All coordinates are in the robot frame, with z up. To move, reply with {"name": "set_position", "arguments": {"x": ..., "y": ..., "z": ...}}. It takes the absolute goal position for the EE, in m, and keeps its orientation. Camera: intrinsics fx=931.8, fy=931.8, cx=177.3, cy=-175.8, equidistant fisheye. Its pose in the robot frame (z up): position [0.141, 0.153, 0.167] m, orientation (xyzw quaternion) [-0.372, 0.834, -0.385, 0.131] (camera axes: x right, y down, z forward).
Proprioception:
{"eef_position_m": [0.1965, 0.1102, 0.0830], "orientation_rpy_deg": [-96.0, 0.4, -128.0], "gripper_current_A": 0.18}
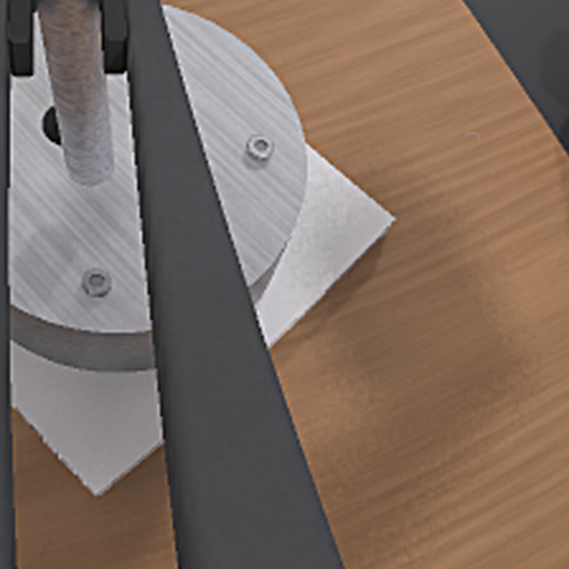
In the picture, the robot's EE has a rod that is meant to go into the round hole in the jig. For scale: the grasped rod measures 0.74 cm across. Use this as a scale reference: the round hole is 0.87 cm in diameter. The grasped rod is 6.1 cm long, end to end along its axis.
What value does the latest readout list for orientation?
[-96.0, 0.4, -128.0]
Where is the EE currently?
[0.1965, 0.1102, 0.0830]
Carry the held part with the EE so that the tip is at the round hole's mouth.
{"name": "set_position", "arguments": {"x": 0.2075, "y": 0.1058, "z": 0.0759}}
